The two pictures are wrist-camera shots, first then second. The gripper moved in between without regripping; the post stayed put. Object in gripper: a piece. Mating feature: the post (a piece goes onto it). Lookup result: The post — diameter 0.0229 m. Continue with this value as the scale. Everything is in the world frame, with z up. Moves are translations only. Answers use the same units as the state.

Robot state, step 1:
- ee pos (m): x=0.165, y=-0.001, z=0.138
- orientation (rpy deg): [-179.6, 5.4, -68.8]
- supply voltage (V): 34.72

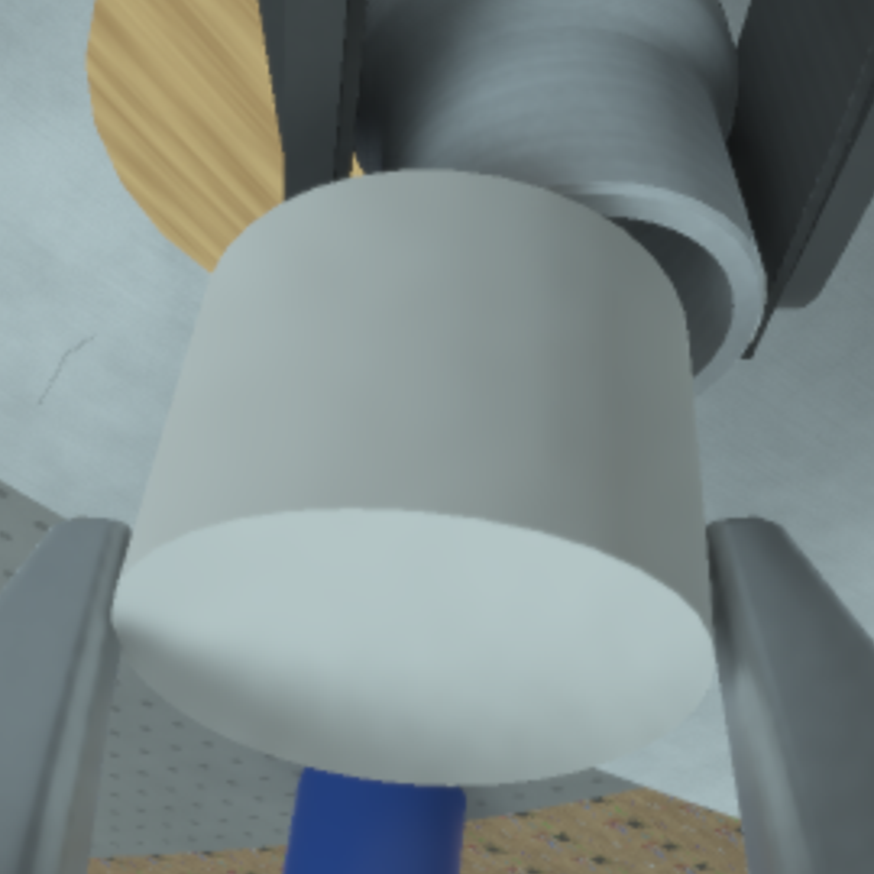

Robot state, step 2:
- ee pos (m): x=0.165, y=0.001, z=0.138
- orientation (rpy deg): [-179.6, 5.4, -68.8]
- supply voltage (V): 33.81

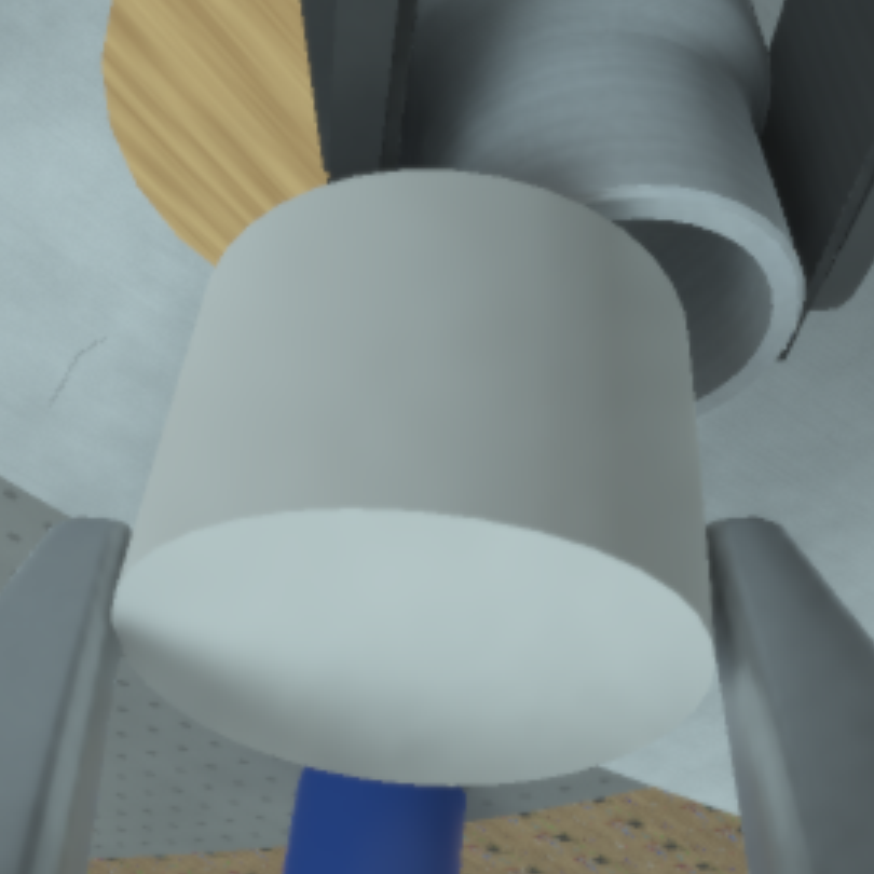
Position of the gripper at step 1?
x=0.165, y=-0.001, z=0.138

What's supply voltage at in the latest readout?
33.81 V

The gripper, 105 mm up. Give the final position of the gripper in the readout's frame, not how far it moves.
x=0.165, y=0.001, z=0.243
